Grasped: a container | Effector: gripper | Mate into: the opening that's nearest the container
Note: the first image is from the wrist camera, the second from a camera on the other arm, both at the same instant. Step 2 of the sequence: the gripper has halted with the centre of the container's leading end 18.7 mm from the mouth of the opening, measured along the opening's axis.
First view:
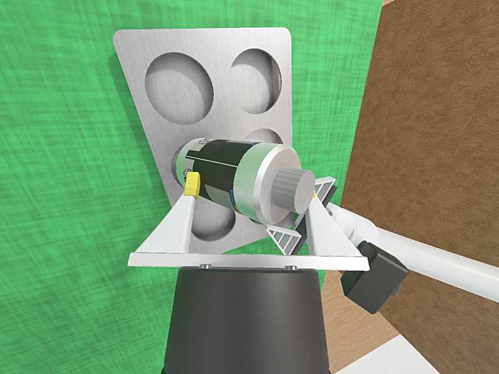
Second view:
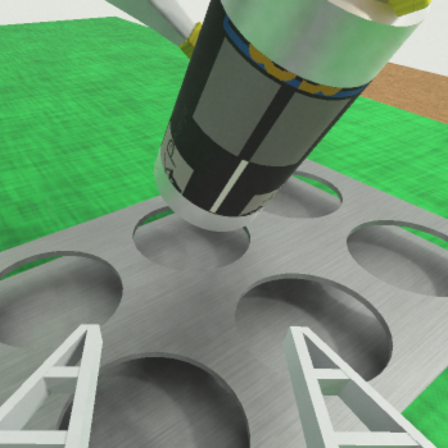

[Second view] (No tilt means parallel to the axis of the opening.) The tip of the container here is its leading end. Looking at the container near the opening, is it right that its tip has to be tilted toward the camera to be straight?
Yes
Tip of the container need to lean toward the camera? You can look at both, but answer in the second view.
Yes
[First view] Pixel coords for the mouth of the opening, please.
[200, 167]
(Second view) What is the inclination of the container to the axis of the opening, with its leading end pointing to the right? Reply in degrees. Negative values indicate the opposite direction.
-18
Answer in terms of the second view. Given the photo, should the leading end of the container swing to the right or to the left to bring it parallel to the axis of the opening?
Right
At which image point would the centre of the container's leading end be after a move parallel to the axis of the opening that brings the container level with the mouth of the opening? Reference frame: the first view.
[198, 160]
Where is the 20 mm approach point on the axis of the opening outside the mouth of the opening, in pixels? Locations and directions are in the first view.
[203, 174]
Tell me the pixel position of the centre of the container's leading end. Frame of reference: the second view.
[207, 185]
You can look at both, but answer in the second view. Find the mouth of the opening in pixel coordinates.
[191, 233]
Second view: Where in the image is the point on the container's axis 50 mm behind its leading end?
[282, 55]
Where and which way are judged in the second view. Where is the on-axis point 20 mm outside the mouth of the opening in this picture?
[193, 187]
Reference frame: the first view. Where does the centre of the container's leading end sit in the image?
[201, 166]
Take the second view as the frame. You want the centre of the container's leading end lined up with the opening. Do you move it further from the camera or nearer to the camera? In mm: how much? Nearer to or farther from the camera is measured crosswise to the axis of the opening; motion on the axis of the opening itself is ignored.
Nearer, 4.3 mm
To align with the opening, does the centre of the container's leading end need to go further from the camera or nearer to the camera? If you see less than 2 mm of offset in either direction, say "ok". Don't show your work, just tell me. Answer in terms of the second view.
Nearer
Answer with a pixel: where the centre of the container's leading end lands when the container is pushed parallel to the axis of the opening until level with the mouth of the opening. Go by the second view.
[204, 228]
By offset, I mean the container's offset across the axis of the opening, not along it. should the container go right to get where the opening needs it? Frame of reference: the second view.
no
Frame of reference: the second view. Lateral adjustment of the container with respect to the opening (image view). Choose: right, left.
Left
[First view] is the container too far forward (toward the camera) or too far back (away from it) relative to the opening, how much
too far forward, 6.5 mm
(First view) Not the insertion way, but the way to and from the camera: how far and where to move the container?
6.5 mm farther from the camera
